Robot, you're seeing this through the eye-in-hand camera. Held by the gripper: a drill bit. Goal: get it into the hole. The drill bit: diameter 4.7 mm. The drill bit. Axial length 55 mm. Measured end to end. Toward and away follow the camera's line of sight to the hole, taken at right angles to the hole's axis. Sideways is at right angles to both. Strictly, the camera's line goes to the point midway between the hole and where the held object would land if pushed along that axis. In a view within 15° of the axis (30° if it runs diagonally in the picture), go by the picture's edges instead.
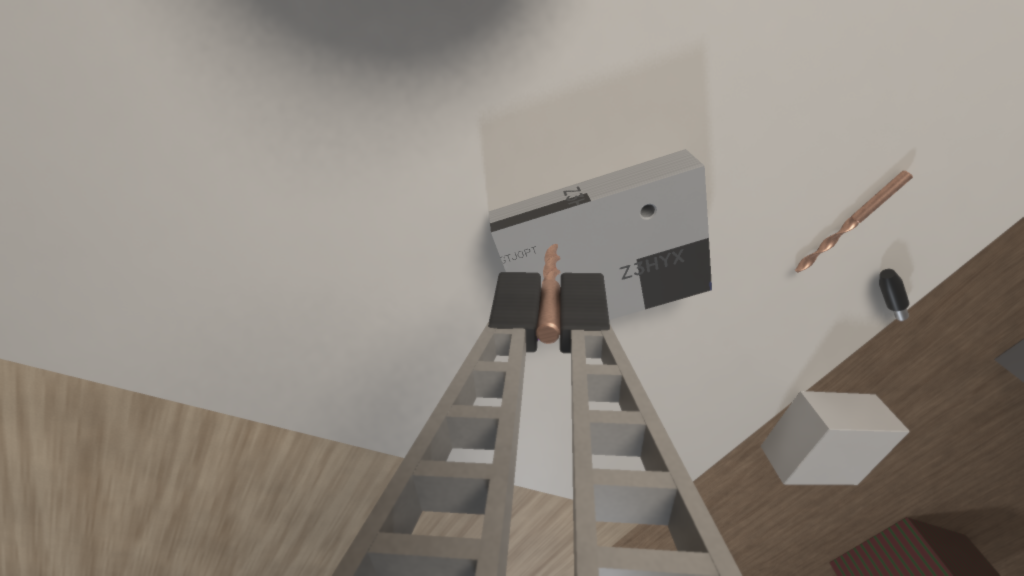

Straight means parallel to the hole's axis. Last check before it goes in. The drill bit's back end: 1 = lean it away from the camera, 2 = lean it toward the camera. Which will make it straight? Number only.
1
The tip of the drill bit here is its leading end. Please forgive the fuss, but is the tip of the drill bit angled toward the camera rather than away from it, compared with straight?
No
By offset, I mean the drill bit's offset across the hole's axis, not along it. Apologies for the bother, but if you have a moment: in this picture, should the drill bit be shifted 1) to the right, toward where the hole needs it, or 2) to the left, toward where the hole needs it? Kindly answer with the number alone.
1
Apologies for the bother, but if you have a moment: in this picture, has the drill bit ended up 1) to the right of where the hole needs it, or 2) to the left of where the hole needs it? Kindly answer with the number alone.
2
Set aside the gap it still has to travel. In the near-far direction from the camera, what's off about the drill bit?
It's too near the camera.
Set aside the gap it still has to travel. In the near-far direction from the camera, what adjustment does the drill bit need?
Move it farther from the camera.
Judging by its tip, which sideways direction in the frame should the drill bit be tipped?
Left
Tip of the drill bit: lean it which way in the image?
Left
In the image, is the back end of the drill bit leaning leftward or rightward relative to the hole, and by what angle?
Leftward, 2°
